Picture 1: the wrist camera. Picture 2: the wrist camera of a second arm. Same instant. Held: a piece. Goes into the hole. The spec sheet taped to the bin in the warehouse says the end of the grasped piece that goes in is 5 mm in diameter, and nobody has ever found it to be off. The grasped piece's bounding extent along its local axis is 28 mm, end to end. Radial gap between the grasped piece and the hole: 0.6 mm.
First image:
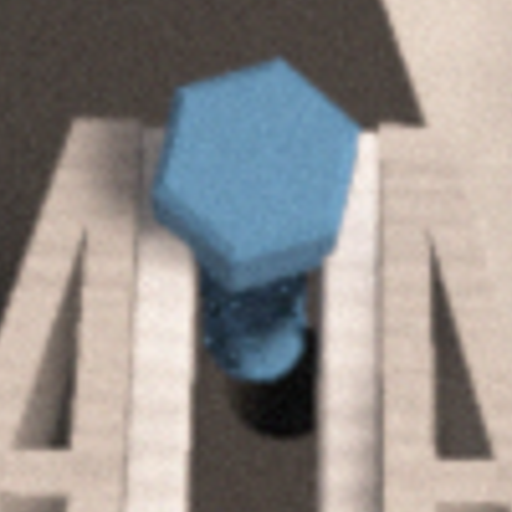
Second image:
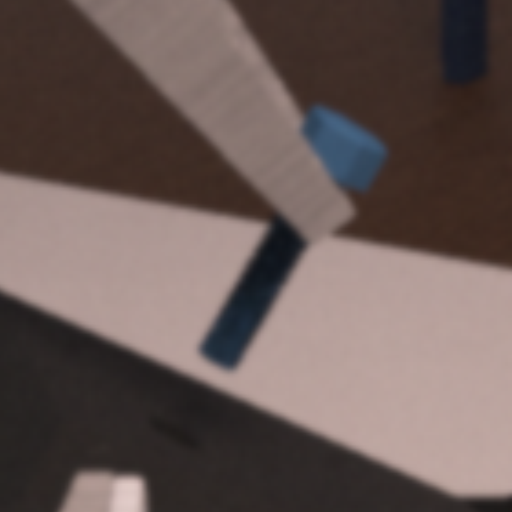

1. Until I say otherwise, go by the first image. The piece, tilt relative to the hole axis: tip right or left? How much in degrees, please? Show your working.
Tip at (252, 333)
20 mm back along its center line: (255, 214)
If it were straight, that would be at (211, 216)
The difference has a component of 43.5 px right
At about 23.11 px/mm, that's 43.5 / 23.11 = 1.9 mm
Its rear end leans asin(1.9 / 20) = 5° that way, so its tip points left
=> 5° left
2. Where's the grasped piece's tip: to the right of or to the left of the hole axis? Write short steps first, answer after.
Tip at (252, 333), hole at (285, 381)
Gap along the axis ≈ 9.0 mm
Pushed straight in, it lands at (268, 376)
Its miss has a component of 17.4 px left
Scale that way ≈ 19.31 px/mm
Offset = 17.4 / 19.31 = 0.9 mm
=> left
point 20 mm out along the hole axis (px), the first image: (251, 277)
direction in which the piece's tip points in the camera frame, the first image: [-0.02, 0.28, 0.96]
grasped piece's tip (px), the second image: (216, 359)
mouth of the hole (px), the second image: (174, 433)
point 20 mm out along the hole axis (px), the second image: (265, 269)
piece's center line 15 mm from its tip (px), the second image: (286, 238)
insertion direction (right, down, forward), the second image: [-0.50, 0.84, 0.23]
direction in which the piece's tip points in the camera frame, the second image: [-0.51, 0.80, 0.31]
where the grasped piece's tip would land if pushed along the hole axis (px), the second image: (176, 432)
